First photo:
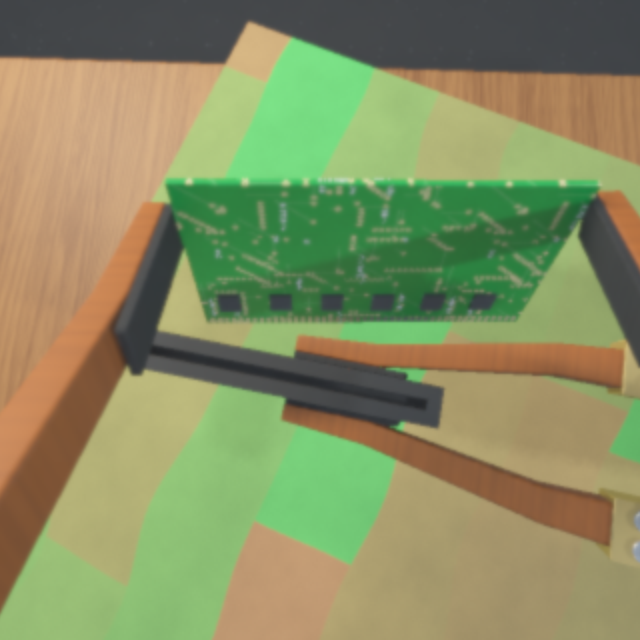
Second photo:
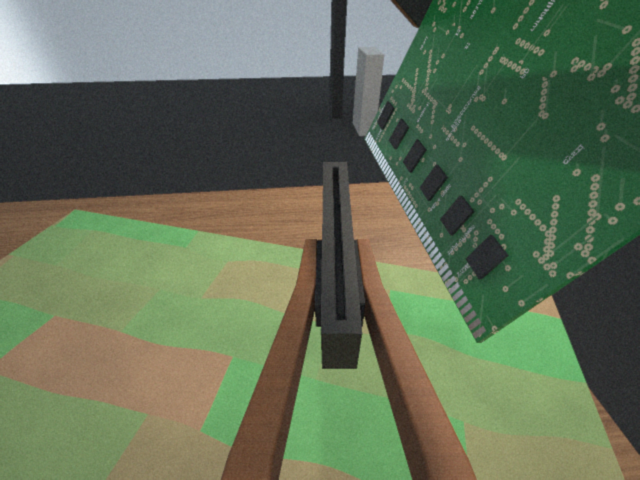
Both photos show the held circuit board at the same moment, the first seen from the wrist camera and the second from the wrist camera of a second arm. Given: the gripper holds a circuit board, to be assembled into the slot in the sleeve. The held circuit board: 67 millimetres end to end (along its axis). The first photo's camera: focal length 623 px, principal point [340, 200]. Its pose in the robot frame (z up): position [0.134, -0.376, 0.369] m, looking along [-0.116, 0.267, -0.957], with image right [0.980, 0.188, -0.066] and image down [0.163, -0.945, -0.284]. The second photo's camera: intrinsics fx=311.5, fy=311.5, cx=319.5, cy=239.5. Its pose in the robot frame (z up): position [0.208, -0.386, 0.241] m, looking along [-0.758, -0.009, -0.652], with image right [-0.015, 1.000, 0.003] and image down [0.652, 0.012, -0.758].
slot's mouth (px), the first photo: [286, 377]
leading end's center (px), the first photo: [363, 320]
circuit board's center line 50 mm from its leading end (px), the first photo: [379, 227]
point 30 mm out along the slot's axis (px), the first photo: [276, 379]
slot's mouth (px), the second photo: [337, 224]
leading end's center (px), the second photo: [405, 210]
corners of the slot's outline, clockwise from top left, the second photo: [332, 167], [337, 167], [345, 316], [336, 316]
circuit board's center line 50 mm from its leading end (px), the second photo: [523, 43]
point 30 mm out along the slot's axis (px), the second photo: [339, 162]
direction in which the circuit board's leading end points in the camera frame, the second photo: [-0.35, 0.68, 0.64]
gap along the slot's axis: 0.024 m
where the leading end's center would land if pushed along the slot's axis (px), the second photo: [394, 260]
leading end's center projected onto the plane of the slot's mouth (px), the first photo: [361, 325]
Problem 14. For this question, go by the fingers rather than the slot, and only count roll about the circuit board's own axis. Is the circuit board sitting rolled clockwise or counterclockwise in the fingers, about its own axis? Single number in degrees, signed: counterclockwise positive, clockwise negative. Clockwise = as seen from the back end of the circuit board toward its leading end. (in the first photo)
1
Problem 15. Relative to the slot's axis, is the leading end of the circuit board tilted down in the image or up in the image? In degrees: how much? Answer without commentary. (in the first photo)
down, 21°
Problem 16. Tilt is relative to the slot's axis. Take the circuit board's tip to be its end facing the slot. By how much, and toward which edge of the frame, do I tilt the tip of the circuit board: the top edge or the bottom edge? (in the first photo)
21° toward the top edge
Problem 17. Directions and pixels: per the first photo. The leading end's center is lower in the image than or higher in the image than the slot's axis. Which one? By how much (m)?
higher, 0.017 m
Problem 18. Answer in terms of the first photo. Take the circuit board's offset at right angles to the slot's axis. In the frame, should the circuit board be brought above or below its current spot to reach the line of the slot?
Below
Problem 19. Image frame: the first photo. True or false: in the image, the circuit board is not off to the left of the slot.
True
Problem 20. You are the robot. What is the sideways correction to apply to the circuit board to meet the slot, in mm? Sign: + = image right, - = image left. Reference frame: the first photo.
-25 mm
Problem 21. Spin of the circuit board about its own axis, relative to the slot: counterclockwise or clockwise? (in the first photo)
counterclockwise
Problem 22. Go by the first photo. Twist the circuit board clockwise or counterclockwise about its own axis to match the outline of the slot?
clockwise
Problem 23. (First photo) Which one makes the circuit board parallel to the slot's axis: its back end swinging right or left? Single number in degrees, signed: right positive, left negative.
-3
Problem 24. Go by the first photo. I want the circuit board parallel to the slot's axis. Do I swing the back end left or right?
left
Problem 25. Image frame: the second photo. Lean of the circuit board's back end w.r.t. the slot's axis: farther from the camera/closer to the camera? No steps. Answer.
farther
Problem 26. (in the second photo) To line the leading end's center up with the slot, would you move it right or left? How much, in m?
left, 0.024 m
